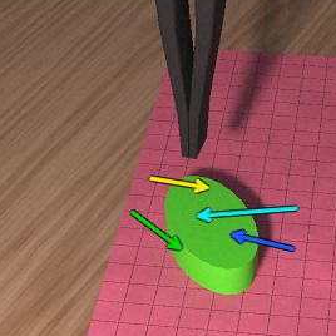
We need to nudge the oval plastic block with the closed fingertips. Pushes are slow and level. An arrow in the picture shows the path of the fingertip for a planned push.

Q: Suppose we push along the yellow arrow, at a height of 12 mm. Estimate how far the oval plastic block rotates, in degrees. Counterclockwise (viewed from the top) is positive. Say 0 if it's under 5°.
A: -18
